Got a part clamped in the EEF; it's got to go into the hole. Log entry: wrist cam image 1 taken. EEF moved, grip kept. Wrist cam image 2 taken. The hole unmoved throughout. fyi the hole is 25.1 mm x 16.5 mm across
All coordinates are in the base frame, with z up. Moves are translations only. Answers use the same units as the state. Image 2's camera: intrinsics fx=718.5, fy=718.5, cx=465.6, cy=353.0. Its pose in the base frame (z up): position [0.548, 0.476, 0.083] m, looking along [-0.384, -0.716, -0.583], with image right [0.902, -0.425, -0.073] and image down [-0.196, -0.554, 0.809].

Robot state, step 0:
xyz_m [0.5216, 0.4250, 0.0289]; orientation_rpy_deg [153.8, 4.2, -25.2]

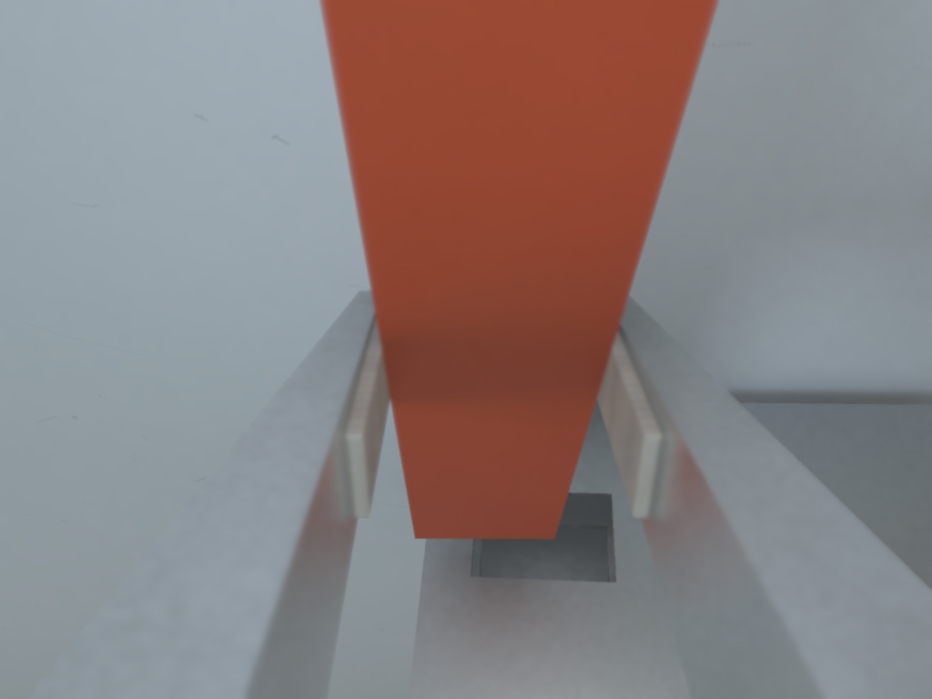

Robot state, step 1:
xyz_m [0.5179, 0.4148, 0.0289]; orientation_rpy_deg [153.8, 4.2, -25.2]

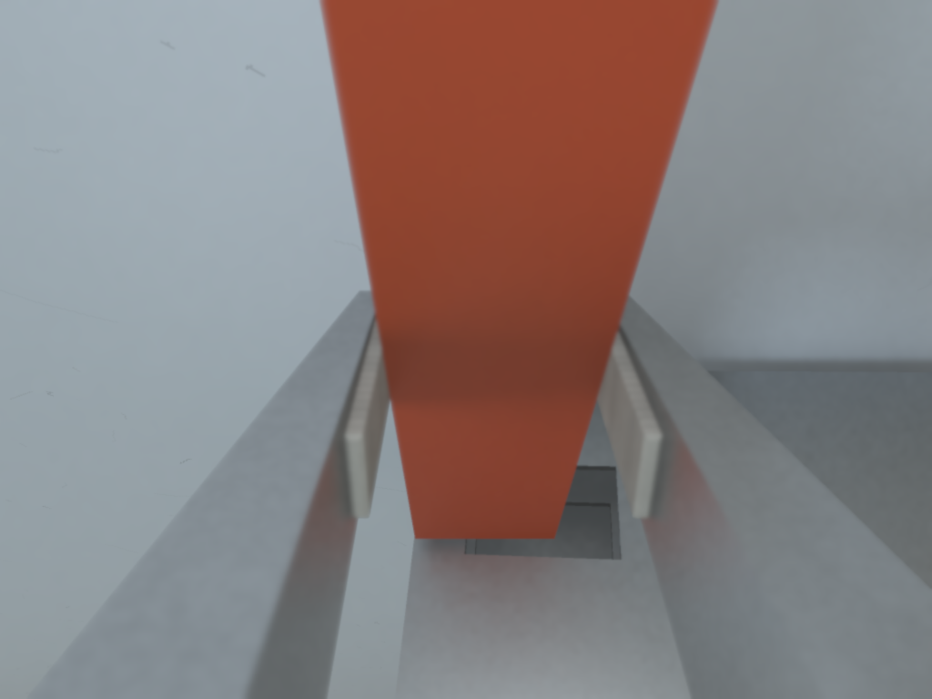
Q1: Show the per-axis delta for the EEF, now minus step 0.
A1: [-0.0037, -0.0102, 0.0000]
